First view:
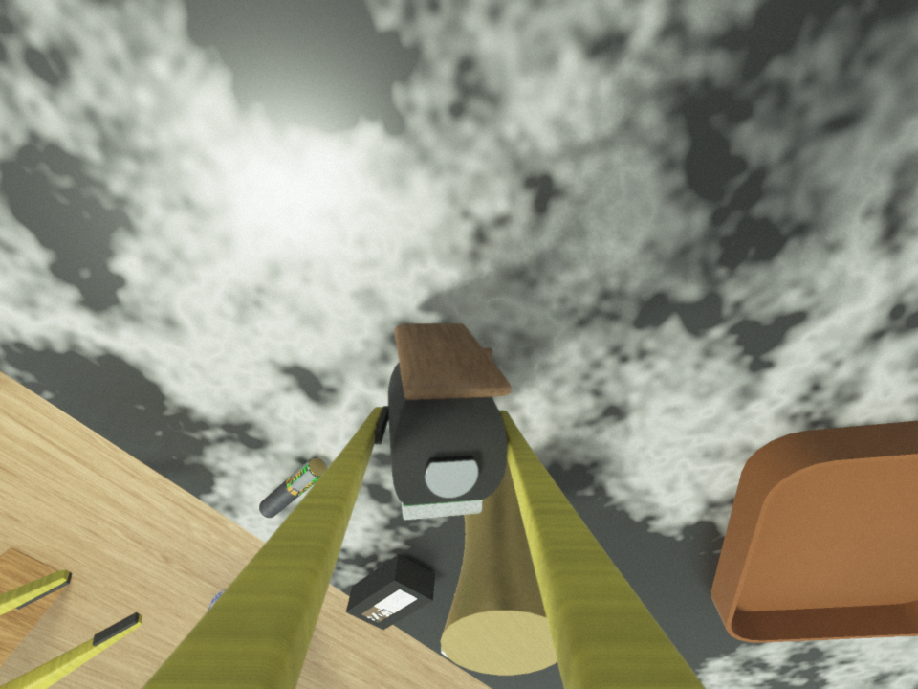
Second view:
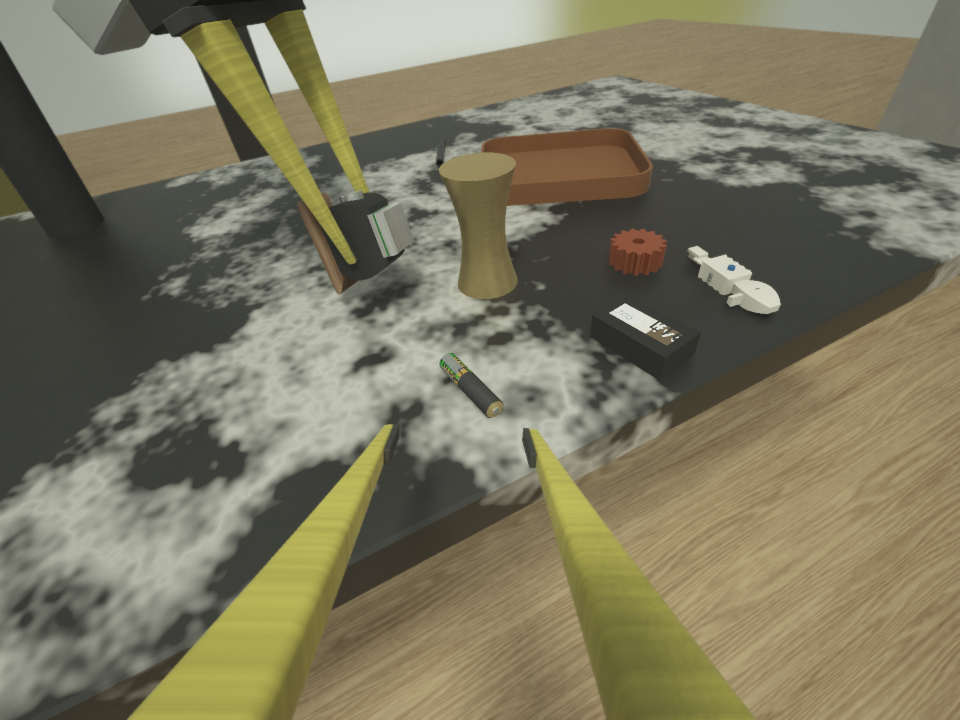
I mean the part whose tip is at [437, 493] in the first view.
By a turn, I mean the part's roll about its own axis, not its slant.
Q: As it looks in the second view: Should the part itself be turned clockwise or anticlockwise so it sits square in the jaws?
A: Anticlockwise

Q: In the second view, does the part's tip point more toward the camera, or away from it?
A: Toward

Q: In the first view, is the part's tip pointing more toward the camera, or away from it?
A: Away

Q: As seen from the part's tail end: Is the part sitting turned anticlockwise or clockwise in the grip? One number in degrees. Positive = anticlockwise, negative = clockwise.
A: 9

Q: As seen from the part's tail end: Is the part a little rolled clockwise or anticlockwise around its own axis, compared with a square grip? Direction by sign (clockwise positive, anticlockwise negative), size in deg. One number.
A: -9

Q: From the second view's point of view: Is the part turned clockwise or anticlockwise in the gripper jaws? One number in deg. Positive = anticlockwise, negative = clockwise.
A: -9
